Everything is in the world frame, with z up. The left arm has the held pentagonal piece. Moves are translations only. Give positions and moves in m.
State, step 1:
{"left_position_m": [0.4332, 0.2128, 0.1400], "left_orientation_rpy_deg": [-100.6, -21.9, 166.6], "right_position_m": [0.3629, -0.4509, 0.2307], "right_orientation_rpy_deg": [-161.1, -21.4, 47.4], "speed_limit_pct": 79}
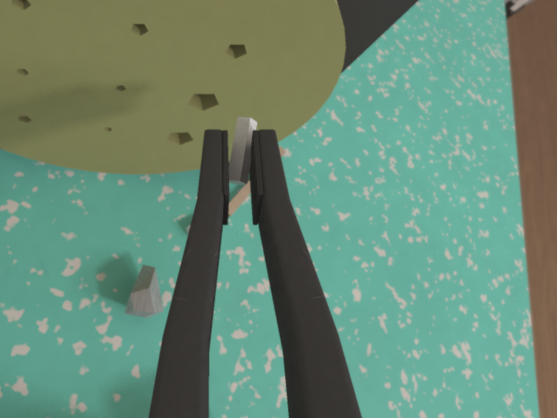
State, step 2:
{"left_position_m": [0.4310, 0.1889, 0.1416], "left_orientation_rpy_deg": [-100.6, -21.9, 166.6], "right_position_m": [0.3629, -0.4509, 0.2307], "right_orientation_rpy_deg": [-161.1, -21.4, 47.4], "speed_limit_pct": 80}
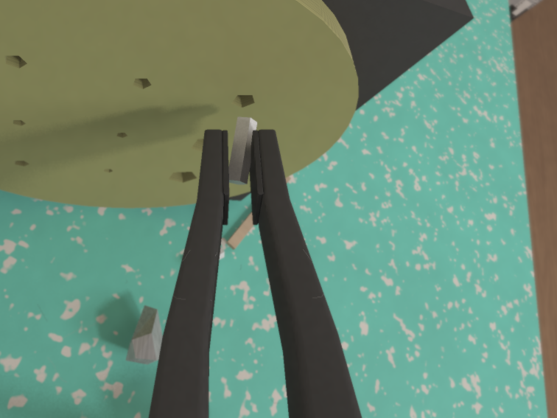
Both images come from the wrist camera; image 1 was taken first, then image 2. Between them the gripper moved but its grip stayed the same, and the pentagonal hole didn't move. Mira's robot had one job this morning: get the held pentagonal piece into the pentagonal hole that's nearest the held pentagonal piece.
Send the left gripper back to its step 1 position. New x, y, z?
[0.4332, 0.2128, 0.1400]
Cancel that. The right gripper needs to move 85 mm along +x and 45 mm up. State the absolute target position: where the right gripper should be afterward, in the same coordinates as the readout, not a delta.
[0.4479, -0.4509, 0.2757]
